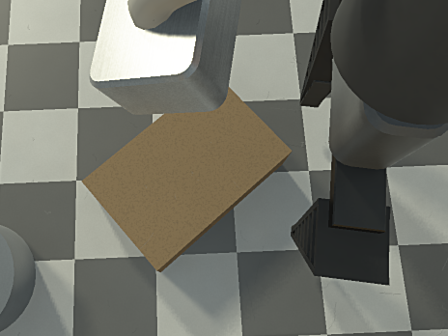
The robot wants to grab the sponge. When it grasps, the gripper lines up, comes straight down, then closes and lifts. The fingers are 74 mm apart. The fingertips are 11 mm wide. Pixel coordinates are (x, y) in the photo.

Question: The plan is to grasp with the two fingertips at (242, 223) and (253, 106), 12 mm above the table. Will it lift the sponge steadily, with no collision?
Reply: No.
